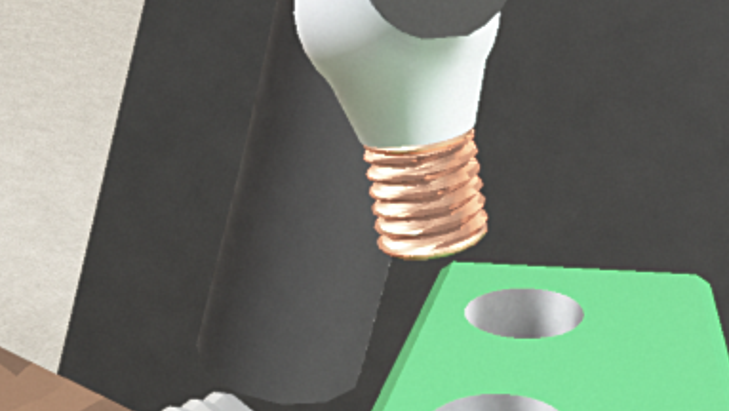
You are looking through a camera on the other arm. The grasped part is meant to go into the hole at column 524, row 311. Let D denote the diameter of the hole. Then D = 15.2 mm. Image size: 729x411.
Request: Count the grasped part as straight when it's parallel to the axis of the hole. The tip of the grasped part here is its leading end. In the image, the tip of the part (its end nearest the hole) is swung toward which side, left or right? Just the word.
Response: right
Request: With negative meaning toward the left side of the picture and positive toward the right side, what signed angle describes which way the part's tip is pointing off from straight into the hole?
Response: +8°
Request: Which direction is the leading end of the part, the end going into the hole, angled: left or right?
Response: right
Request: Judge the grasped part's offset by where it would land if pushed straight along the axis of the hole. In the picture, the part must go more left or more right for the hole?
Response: More right
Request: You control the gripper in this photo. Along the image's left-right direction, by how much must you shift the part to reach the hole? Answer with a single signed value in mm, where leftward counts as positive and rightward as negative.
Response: -11.5 mm
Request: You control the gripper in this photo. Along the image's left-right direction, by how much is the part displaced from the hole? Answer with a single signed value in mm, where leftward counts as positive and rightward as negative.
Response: +11.5 mm
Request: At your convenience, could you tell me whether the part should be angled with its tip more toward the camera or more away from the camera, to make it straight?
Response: Toward
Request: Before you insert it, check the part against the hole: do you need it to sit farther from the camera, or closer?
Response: Farther
